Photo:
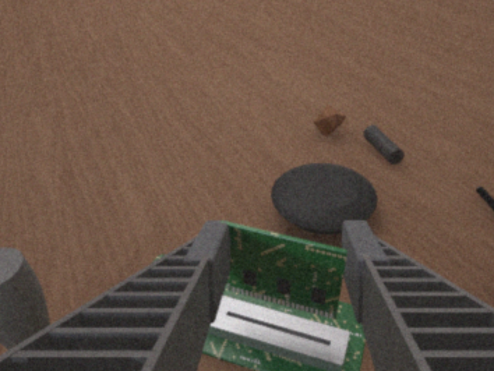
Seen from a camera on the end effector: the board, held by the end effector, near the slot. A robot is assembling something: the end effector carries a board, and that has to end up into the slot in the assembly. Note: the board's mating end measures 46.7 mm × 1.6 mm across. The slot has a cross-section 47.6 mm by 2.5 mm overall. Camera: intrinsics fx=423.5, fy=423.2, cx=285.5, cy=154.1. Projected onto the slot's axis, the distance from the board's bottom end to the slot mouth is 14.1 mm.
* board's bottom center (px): (280, 303)
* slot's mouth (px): (276, 327)
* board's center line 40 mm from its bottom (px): (282, 240)
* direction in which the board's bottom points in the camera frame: [-0.02, 0.78, 0.62]
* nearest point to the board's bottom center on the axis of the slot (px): (276, 307)
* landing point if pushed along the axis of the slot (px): (281, 324)
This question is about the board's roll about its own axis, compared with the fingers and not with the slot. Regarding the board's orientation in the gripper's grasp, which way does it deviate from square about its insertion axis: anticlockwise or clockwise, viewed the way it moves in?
Clockwise
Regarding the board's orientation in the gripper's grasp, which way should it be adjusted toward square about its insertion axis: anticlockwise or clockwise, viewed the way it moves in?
Anticlockwise
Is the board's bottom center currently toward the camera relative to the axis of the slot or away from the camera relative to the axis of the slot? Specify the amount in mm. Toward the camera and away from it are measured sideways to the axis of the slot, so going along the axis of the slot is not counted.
away, 1.7 mm
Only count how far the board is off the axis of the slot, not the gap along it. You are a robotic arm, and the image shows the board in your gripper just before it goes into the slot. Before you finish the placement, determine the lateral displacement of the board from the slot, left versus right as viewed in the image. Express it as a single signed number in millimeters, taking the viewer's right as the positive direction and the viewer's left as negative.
+1.9 mm
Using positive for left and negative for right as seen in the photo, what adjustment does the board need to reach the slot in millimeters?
+1.9 mm
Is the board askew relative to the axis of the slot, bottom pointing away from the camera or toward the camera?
away
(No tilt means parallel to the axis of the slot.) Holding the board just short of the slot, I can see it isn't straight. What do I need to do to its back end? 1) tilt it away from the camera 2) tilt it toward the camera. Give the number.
1
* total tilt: 5 degrees
